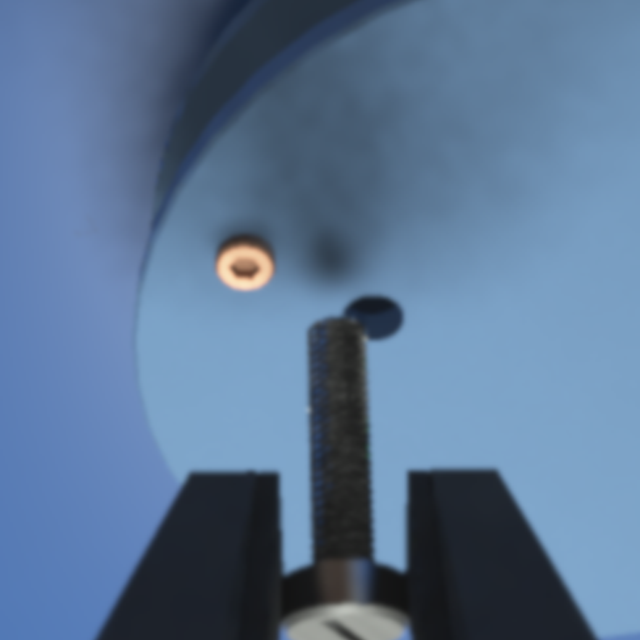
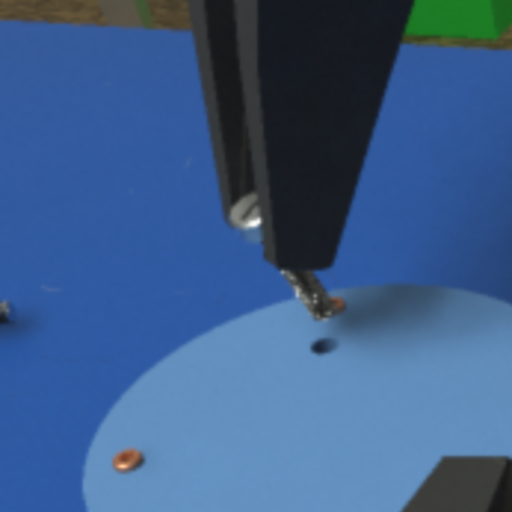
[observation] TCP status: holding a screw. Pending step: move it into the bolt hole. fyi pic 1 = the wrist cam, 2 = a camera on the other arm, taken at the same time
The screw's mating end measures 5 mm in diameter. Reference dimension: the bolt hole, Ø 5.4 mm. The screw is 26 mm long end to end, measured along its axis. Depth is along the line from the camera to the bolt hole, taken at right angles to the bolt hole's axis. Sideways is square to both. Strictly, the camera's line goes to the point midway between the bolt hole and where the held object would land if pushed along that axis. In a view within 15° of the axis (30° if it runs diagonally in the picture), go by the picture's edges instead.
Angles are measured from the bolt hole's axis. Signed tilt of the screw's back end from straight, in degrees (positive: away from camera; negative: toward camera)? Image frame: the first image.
+15°

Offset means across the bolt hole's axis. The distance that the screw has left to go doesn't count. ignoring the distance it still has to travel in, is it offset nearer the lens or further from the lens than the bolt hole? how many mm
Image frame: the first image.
nearer the lens, 3 mm

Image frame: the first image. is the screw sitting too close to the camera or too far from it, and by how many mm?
too close to the camera, 3 mm

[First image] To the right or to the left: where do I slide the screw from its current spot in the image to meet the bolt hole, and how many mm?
To the right, 3 mm
